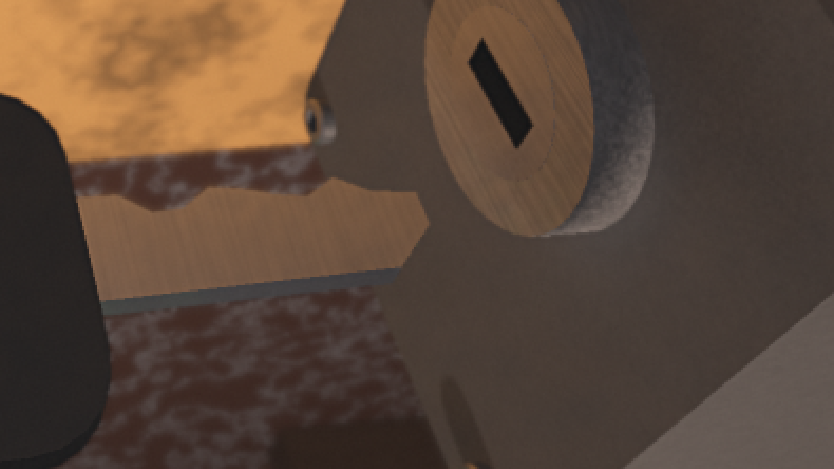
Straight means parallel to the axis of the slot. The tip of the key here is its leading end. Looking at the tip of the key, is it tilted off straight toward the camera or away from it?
Toward

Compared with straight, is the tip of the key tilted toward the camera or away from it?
The tip is tilted 5° toward the camera.

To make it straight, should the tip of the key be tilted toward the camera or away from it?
The tip should be tilted 5° away from the camera.

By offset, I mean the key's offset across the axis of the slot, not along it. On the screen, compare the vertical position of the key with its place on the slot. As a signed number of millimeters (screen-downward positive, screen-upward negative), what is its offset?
+8.7 mm

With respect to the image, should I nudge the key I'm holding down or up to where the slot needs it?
up

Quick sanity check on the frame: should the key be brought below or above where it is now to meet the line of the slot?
Above

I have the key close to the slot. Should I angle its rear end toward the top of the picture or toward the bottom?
Top

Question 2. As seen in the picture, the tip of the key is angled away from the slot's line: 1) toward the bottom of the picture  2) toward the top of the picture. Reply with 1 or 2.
2

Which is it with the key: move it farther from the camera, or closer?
Move it farther from the camera, 9.6 mm.

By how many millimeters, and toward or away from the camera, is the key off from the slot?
9.6 mm toward the camera.

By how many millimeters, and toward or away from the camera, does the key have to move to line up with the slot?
9.6 mm away from the camera.

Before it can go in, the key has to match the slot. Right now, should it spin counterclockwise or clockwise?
counterclockwise
